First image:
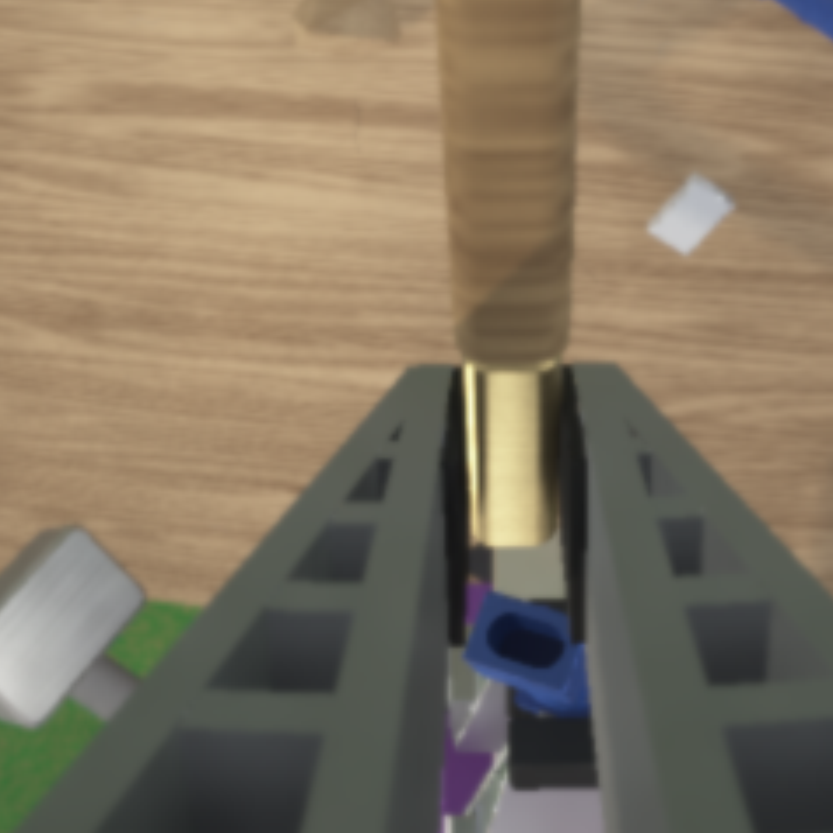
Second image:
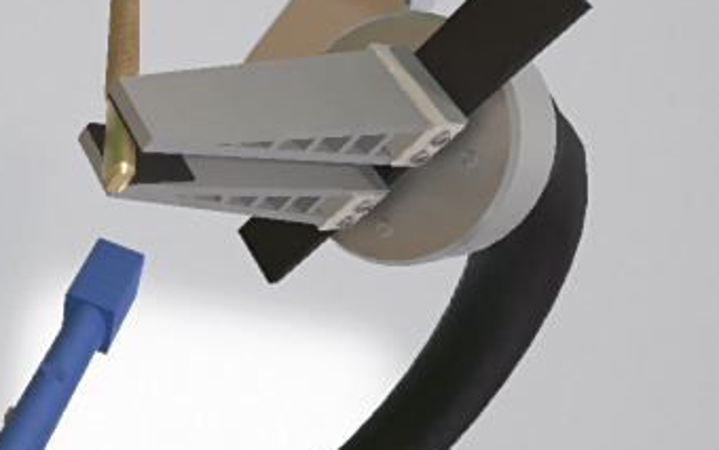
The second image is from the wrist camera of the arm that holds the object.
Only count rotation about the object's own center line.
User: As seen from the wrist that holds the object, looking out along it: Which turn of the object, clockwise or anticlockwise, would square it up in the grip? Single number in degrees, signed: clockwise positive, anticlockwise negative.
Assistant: 23
